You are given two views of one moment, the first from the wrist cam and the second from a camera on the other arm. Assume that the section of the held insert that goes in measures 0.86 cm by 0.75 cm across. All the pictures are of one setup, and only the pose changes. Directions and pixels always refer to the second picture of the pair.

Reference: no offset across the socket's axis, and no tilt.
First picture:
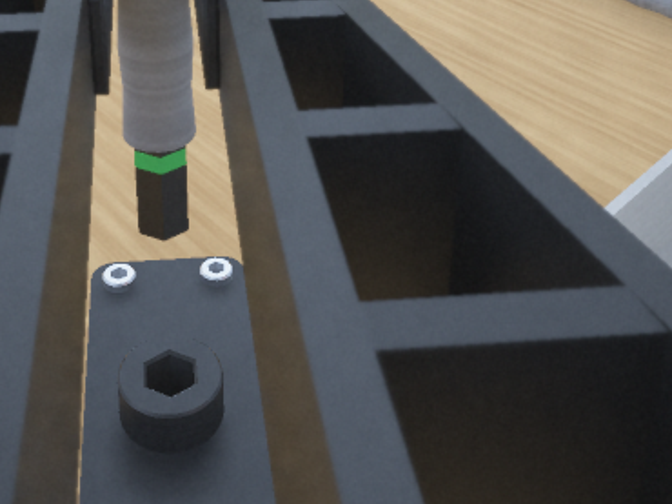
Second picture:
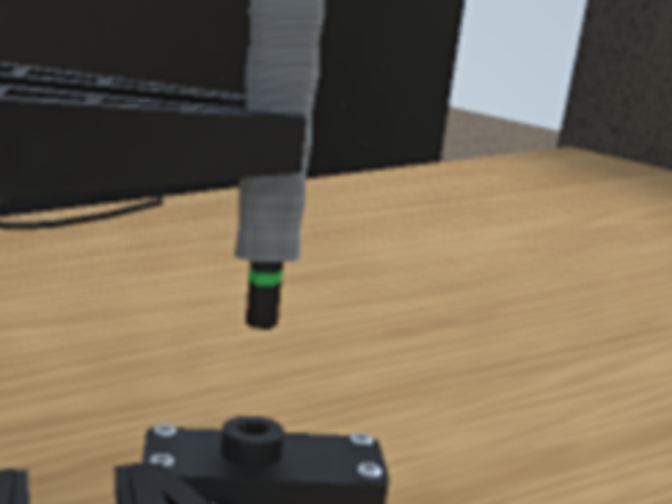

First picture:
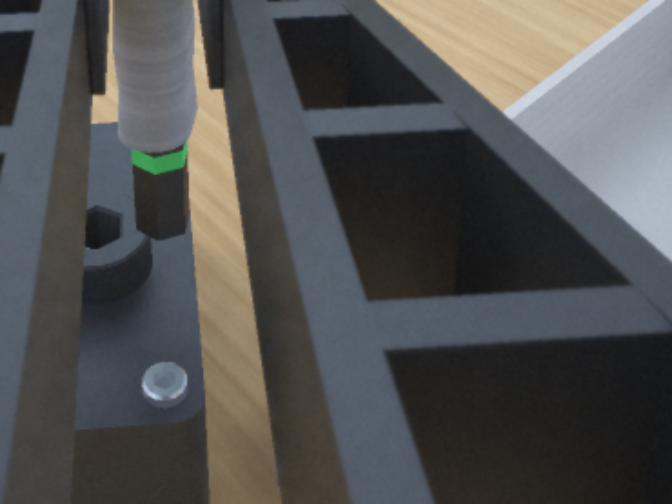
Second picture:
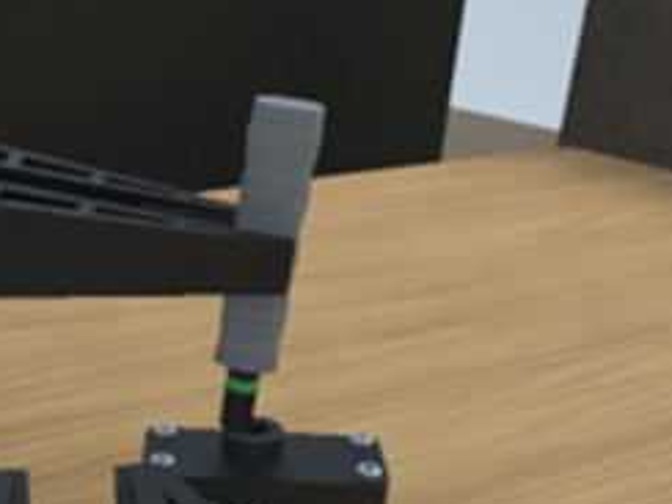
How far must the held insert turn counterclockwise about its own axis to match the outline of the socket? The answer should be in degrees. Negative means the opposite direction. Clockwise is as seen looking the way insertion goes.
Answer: 12
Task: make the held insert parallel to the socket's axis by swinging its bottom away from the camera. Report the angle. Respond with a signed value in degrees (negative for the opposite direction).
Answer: -1
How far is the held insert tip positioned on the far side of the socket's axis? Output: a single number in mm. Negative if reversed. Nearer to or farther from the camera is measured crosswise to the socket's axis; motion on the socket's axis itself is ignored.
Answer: -11.0
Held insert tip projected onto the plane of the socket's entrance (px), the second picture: [233, 444]

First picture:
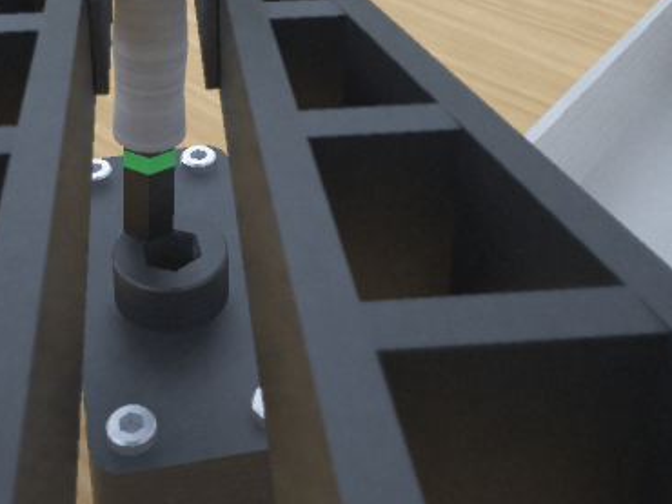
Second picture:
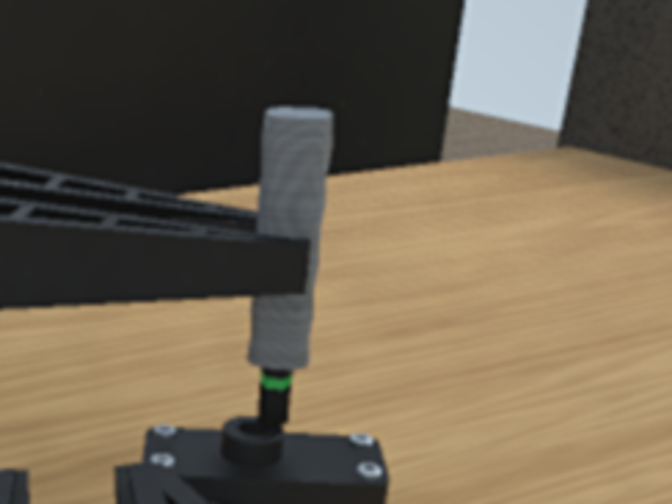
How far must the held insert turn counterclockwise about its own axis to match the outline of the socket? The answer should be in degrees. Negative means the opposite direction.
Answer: 7
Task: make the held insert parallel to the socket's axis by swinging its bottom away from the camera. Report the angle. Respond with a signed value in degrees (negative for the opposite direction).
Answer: -3
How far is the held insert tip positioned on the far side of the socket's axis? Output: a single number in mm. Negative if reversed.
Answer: 2.8
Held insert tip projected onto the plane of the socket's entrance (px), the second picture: [272, 424]

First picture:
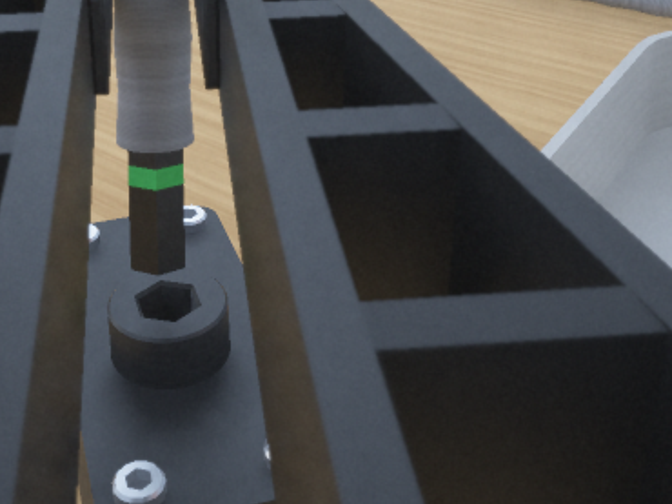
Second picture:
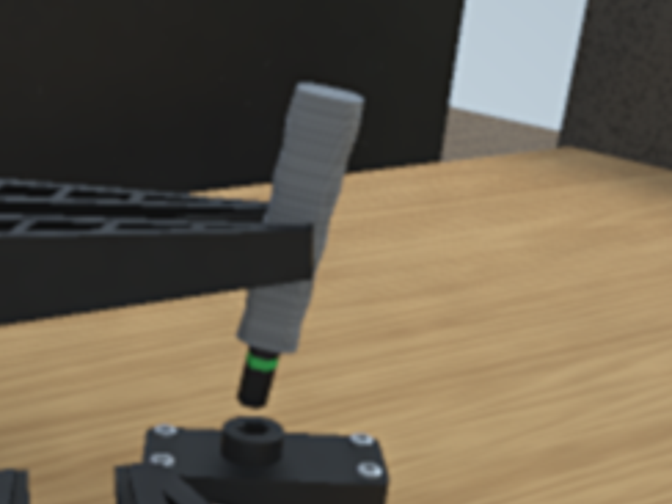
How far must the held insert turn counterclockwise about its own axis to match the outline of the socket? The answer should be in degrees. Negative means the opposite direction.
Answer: 10
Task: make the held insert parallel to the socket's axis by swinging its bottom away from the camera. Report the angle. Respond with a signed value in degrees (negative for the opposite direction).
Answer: -4
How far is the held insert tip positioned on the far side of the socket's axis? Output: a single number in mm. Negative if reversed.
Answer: 1.1
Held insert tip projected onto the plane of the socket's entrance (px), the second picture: [249, 425]

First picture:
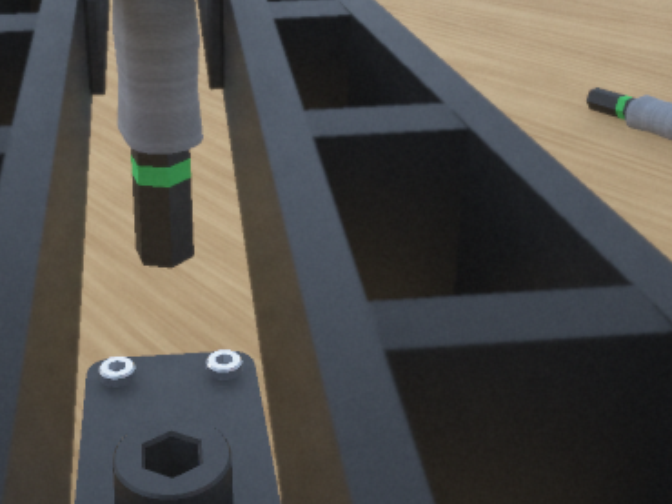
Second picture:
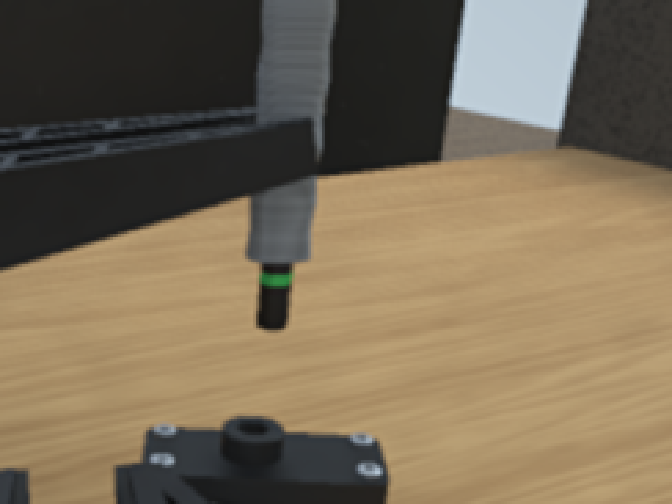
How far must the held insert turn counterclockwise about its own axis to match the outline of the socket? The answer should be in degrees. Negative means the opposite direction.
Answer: -13
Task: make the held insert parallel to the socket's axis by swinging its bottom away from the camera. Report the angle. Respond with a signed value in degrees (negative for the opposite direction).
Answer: 0
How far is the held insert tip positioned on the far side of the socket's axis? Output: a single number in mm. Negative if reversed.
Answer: -0.1
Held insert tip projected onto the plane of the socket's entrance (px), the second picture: [263, 428]
